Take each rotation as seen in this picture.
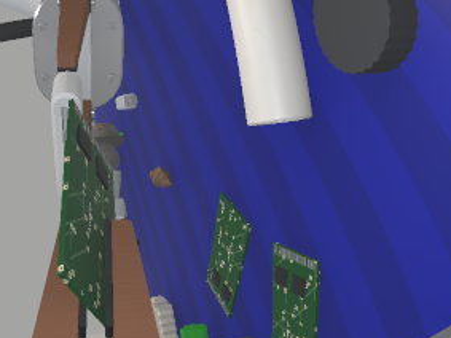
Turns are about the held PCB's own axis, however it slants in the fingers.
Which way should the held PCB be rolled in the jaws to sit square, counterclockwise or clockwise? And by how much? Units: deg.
clockwise, 24°
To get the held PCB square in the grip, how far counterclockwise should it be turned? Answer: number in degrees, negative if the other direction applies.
-24
